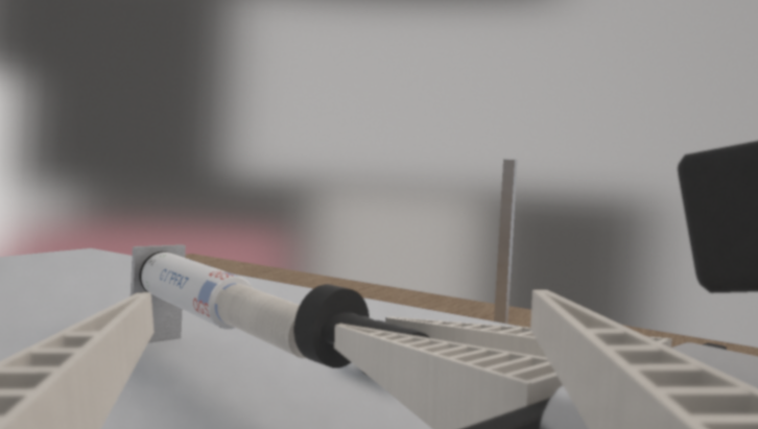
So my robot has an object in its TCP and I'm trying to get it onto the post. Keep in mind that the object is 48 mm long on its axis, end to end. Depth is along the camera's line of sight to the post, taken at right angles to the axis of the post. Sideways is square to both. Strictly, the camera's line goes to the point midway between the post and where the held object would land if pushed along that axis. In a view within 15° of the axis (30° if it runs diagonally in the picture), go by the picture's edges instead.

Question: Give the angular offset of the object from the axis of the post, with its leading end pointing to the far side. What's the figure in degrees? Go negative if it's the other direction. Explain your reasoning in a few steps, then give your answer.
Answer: If it were straight, the object would be seen about 41° from end-on
It's seen about 44° from end-on
Its back end leans 44 - 41 = 3° to the far side, so its leading end points to the near side
Answer: -3
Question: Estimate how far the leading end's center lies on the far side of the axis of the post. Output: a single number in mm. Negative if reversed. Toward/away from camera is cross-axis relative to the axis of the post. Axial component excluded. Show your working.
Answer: Leading end at (322, 322), post at (307, 334)
Gap along the axis ≈ 11.2 mm
Pushed straight on, it lands at (306, 316)
Its miss has a component of 7.7 px to the near side
Scale that way ≈ 1.8 px/mm
Offset = 7.7 / 1.8 = 4.3 mm
Answer: -4.3
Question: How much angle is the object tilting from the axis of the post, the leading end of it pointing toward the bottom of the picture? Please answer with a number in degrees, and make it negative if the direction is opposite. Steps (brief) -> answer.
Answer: Leading end at (322, 322)
10 mm back along its center line: (339, 327)
If it were straight, that would be at (338, 328)
The difference has a component of 1.4 px toward the top of the picture
At about 2.56 px/mm, that's 1.4 / 2.56 = 0.5 mm
Its back end leans asin(0.5 / 10) = 3° that way, so its leading end points toward the bottom of the picture
Answer: +3
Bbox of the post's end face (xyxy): [288, 310, 326, 358]
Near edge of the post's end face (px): (290, 327)
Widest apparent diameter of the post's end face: 50 px
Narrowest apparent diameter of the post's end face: 37 px
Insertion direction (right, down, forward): [-0.62, -0.05, 0.79]
